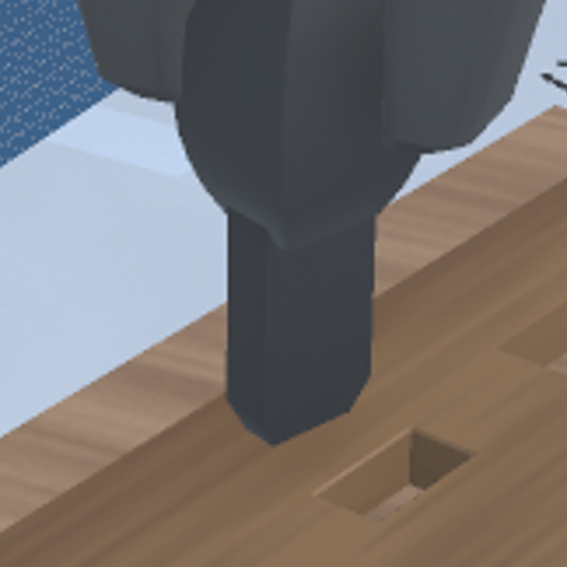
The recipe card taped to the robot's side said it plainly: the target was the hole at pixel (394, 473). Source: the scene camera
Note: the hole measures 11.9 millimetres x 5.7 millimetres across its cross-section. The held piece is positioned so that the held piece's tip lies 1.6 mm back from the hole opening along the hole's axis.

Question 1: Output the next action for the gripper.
Tilt the held piece's upper end 2.5° farther from the camera, pivoting on its lower end. Turn it 11.5° counterclockwise, as seen from its upper end. Move the held piece 7 mm right and 5 mm closer to the camera. Then guide it straight in.
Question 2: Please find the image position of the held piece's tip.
[298, 420]
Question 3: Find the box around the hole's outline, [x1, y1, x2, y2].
[314, 428, 473, 519]
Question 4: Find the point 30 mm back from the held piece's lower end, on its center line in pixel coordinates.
[305, 61]
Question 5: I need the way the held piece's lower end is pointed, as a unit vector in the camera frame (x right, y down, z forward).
[-0.02, 0.84, 0.54]
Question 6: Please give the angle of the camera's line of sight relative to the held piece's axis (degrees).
56.8°
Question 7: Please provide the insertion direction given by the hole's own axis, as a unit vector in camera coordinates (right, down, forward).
[-0.01, 0.86, 0.50]
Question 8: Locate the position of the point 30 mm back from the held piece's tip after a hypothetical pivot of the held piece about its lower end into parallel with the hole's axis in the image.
[303, 53]
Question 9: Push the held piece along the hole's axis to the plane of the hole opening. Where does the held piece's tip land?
[297, 438]
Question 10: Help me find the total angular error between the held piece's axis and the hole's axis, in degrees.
2.5°
